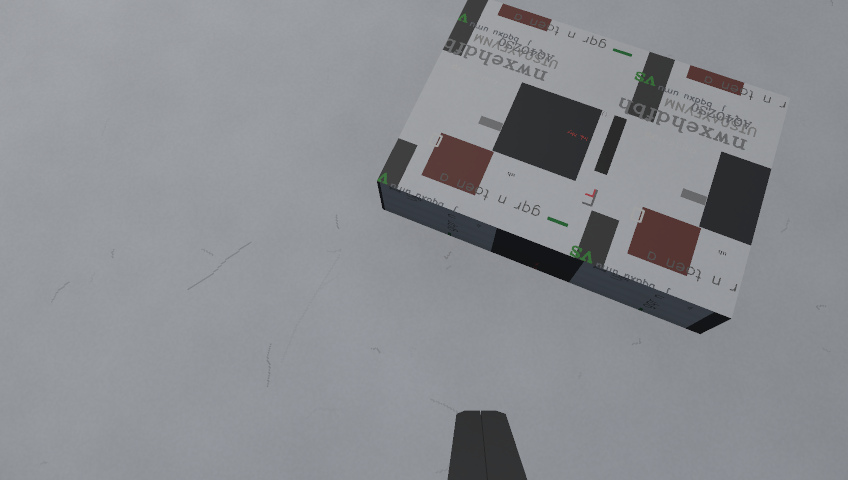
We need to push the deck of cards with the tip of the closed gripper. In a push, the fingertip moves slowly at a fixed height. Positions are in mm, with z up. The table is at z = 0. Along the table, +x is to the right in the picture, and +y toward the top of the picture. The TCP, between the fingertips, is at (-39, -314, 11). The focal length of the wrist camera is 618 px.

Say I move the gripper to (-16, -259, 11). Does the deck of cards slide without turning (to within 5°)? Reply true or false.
true
